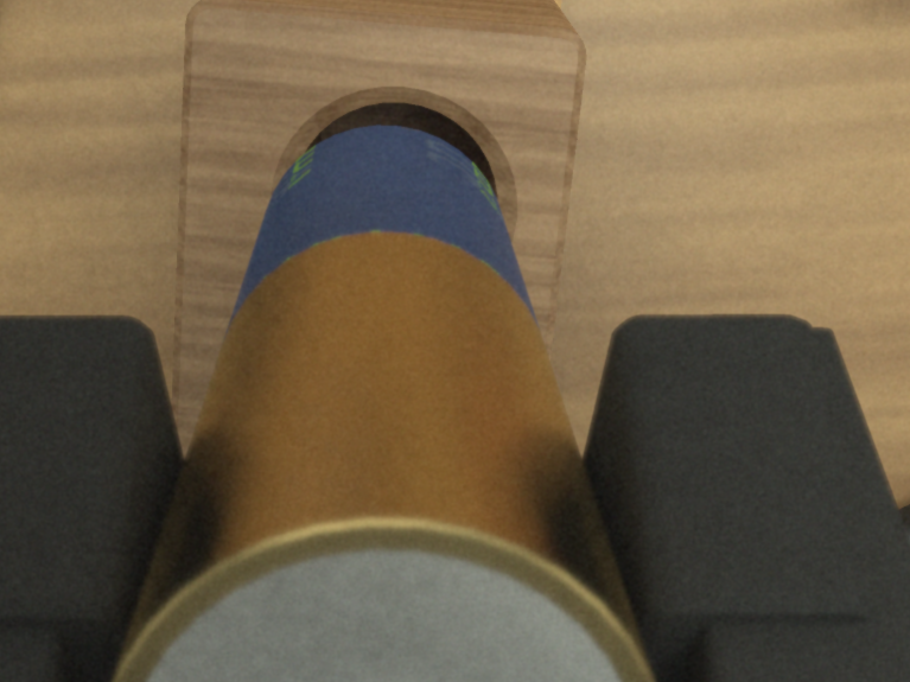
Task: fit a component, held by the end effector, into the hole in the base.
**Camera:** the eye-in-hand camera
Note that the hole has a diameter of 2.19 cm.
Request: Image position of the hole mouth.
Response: (393, 208)
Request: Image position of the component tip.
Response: (383, 244)
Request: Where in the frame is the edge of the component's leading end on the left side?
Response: (262, 244)
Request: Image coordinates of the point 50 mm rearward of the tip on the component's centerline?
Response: (383, 521)
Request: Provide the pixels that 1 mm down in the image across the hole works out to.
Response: 9.2
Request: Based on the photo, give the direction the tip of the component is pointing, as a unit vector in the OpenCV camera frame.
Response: [-0.02, -0.27, 0.96]
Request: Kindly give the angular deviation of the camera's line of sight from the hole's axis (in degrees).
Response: 15°
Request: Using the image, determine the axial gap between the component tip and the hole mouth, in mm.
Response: 25 mm
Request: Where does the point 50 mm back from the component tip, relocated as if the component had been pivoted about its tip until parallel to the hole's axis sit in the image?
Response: (340, 523)
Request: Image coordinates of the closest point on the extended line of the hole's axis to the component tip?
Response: (383, 283)
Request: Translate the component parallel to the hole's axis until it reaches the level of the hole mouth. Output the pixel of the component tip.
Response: (394, 176)
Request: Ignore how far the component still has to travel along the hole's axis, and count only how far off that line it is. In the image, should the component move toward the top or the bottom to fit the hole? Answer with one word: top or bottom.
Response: bottom
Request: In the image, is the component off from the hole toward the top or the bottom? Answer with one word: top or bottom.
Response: top
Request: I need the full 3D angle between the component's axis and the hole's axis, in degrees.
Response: 3°
